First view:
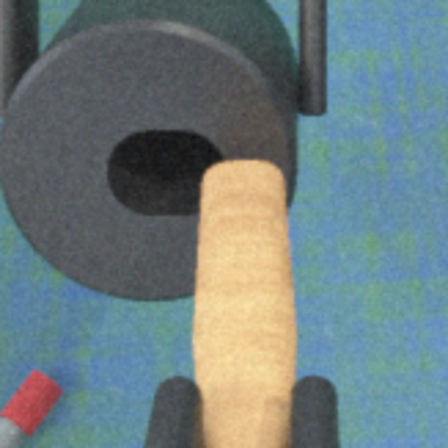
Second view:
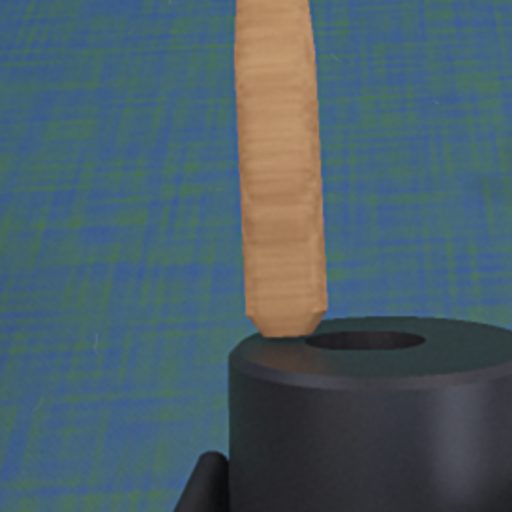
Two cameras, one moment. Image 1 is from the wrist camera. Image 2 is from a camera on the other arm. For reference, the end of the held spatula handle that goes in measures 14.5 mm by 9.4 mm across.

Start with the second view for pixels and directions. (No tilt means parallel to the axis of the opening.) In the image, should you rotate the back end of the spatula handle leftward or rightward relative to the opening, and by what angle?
Rightward, 2.5°
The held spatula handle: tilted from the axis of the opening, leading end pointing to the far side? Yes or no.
No
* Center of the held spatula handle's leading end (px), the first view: (243, 175)
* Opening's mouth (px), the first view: (166, 173)
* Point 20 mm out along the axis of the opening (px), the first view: (153, 220)
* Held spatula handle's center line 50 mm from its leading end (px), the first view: (245, 340)
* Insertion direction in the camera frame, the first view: [-0.02, -0.26, 0.96]
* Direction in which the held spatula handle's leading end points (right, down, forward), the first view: [-0.07, -0.34, 0.94]
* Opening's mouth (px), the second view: (365, 340)
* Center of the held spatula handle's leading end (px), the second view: (288, 334)
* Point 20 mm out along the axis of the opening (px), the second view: (364, 228)
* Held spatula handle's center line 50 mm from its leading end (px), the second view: (275, 55)
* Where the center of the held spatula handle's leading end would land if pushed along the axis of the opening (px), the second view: (288, 340)
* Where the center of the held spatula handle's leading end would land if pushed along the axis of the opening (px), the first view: (243, 172)
